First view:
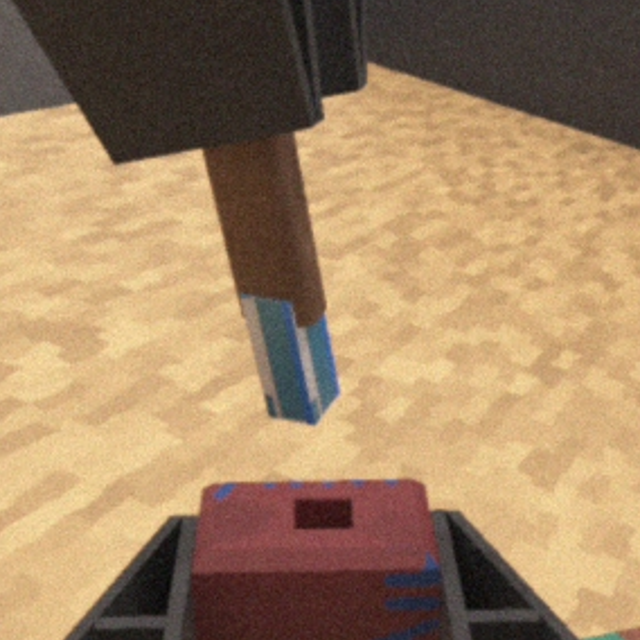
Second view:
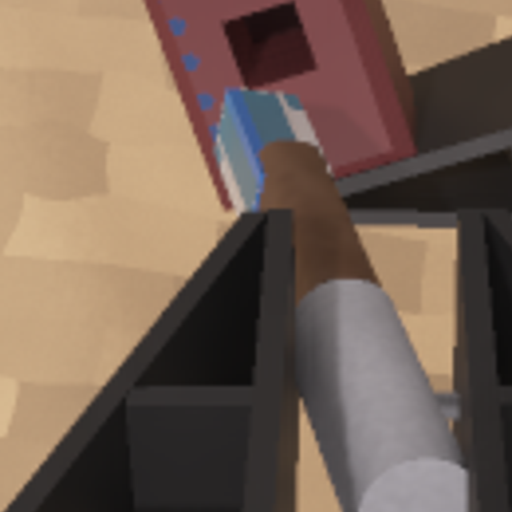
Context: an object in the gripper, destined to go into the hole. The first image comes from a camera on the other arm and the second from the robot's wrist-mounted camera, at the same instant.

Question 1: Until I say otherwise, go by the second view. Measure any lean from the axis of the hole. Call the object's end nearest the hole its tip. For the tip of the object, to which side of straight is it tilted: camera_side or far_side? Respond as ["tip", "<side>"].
["tip", "camera_side"]
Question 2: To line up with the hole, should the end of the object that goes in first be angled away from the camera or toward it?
away
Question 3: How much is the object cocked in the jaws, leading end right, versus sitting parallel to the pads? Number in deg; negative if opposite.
-12.9
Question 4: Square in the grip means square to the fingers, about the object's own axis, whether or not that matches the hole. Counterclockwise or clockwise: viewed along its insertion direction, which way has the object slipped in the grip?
It has slipped clockwise in the grip.
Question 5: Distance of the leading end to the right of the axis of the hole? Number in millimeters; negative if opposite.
-0.4
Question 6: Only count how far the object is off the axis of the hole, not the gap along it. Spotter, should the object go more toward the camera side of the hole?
Yes
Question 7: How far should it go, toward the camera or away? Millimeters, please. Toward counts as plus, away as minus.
+2.0 mm
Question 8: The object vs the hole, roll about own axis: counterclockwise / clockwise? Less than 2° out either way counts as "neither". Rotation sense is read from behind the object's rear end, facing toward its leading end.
Clockwise
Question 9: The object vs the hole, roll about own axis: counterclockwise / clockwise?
Clockwise
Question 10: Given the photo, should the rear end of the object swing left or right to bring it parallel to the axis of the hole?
Left
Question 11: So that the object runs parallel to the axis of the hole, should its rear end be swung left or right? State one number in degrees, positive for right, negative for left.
-13.5
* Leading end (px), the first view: (304, 406)
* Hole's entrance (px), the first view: (323, 513)
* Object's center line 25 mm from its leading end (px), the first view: (256, 182)
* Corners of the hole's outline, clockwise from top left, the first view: (293, 499), (351, 498), (353, 528), (293, 529)
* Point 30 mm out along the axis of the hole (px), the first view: (318, 236)
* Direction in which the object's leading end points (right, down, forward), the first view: [0.17, 0.76, 0.63]
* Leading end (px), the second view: (254, 121)
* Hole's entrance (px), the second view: (269, 46)
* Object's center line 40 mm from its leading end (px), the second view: (371, 409)
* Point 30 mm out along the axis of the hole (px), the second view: (250, 191)
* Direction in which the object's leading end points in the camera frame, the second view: [-0.23, -0.43, 0.87]
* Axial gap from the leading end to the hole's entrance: 11.8 mm
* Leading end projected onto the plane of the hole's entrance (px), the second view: (261, 68)
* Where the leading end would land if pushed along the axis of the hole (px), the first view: (307, 507)
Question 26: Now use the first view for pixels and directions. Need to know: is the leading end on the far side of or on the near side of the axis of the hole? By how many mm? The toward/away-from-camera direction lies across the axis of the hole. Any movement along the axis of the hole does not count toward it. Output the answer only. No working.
Far side, 1.2 mm
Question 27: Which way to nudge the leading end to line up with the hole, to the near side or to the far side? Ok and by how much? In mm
Near side, 1.2 mm
